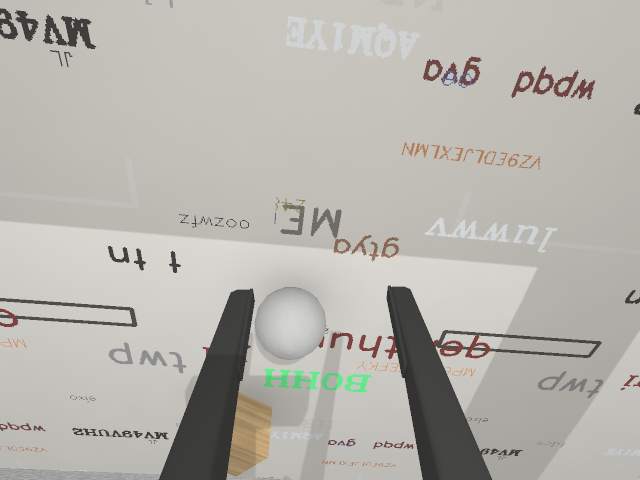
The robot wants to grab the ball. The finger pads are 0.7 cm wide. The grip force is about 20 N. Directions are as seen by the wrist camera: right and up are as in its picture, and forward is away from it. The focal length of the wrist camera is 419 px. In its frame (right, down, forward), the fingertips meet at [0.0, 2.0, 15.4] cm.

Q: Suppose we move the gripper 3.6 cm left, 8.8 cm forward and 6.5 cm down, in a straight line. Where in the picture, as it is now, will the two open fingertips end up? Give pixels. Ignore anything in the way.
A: [216, 386] and [301, 384]

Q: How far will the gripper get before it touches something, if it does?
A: All the way
